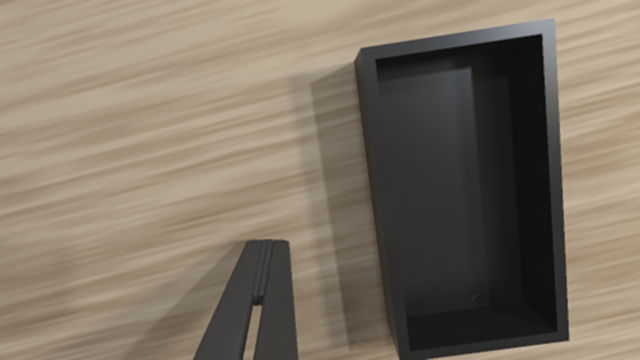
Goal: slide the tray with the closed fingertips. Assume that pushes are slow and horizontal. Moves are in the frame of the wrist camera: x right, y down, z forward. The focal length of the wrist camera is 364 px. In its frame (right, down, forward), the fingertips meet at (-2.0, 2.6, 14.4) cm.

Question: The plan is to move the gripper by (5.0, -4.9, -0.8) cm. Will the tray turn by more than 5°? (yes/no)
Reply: yes

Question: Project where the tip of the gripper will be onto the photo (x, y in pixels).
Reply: (400, 117)

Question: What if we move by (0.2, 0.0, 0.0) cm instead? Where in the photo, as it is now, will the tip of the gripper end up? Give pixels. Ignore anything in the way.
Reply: (273, 244)
